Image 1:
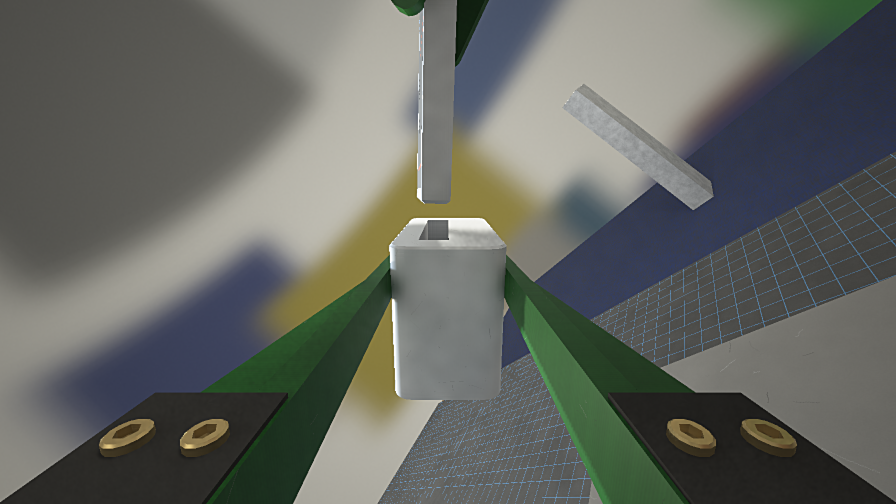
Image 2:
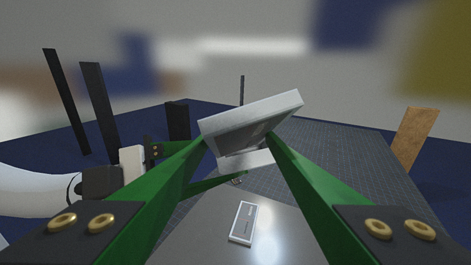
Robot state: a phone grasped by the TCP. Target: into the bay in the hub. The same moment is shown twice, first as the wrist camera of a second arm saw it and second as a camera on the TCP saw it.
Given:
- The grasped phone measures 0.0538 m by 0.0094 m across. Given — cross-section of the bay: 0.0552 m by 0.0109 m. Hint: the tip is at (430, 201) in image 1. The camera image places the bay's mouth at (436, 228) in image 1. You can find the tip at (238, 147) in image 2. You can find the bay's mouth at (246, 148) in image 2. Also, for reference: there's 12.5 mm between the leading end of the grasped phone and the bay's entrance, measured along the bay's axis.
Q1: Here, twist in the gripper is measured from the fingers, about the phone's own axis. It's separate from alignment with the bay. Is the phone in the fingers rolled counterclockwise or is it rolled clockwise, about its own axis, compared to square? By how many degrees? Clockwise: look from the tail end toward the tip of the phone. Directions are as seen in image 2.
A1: 20.7 degrees counterclockwise
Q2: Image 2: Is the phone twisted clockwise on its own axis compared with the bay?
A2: no
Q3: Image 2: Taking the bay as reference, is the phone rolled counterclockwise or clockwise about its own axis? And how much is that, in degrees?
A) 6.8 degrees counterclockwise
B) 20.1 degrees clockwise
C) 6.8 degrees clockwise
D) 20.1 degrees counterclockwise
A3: A
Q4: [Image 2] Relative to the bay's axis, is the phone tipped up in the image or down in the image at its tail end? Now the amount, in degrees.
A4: 1.1 degrees down
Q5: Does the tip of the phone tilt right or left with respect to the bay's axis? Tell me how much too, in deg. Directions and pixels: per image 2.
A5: 3.0 degrees left
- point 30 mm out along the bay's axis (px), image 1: (435, 157)
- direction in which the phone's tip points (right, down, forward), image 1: [-0.03, 0.98, 0.18]
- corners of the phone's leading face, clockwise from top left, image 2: (216, 151), (257, 137), (259, 142), (218, 157)
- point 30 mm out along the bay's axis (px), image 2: (247, 143)
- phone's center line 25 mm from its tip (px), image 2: (239, 143)
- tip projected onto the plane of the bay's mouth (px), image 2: (237, 148)
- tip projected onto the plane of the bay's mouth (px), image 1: (430, 231)
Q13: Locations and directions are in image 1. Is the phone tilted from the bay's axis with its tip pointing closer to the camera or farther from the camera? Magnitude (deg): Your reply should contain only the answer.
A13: 2.6 degrees closer
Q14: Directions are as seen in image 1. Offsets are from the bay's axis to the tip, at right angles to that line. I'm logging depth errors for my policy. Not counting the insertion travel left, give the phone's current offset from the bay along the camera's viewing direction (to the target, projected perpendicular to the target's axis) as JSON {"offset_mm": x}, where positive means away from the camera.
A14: {"offset_mm": -10}
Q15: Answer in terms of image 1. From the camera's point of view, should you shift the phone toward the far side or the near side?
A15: The far side
